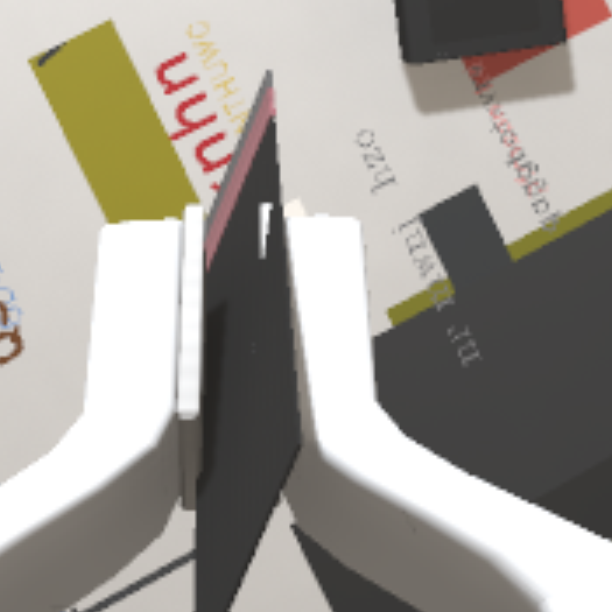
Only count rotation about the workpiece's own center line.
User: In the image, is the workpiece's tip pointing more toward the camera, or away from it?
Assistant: Away

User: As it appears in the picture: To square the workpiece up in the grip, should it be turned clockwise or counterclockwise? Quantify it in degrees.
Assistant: 19.9 degrees counterclockwise

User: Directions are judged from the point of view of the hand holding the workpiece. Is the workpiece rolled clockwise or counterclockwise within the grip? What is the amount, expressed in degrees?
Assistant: 19.9 degrees clockwise
